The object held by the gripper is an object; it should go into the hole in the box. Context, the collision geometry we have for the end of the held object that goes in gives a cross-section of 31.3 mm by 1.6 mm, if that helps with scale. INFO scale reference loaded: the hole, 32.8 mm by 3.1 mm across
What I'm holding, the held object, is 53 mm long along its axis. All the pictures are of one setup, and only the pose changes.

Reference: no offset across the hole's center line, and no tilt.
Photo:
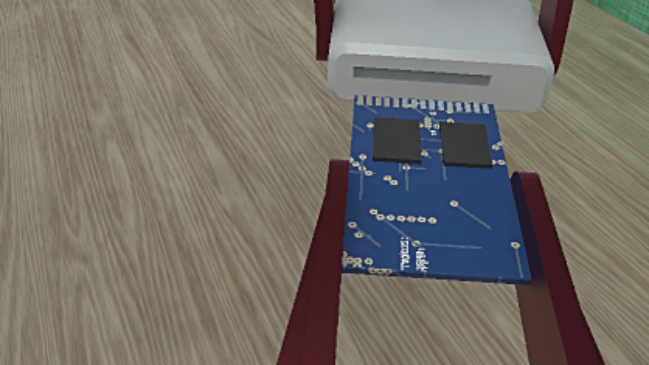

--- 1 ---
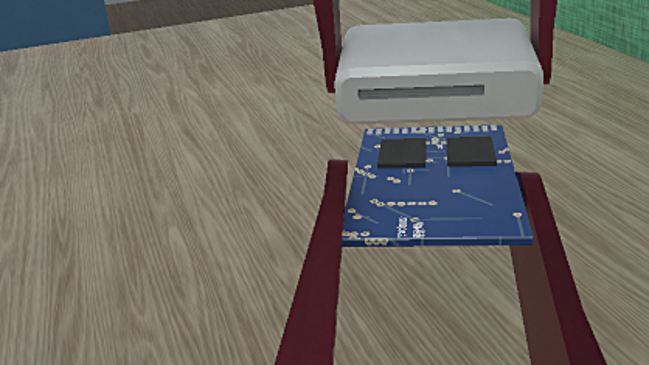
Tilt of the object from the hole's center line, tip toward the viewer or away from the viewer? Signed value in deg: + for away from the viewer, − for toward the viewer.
8
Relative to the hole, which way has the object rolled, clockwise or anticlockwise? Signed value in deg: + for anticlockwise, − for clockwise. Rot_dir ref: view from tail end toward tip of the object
0
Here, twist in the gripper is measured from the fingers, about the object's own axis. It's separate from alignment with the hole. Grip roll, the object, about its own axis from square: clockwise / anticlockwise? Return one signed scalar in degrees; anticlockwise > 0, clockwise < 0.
7
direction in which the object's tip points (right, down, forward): [0.10, -0.35, 0.93]
